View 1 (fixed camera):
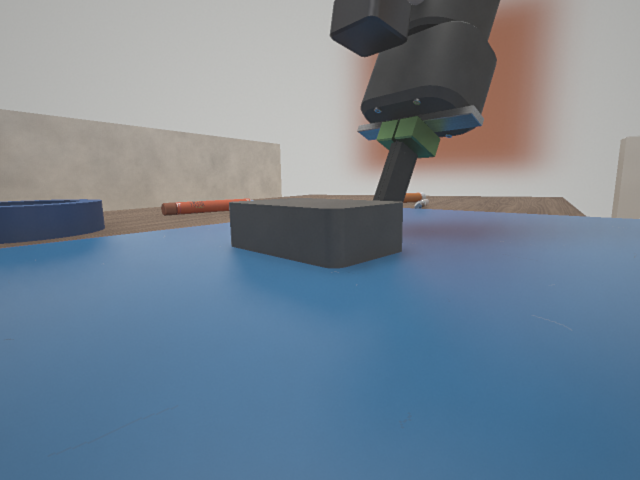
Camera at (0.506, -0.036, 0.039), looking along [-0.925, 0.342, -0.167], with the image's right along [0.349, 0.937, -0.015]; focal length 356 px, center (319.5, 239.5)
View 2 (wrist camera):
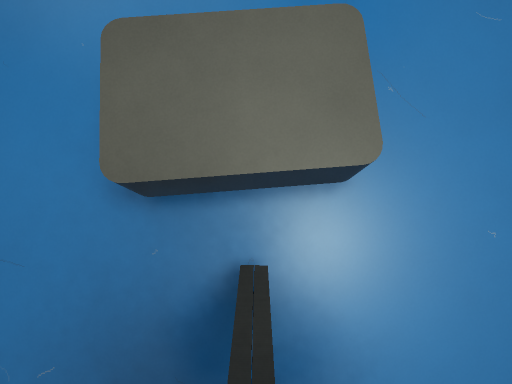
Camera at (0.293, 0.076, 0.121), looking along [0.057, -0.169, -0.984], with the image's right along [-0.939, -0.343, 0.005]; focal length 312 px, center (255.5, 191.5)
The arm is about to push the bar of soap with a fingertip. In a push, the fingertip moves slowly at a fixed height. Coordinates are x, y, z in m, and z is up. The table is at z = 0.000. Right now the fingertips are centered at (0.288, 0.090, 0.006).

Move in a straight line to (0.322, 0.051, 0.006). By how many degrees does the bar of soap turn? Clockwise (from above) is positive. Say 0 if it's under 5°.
18

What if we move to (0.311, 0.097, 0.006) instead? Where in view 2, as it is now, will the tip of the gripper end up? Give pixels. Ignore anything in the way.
(183, 287)

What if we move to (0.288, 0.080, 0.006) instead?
(263, 263)
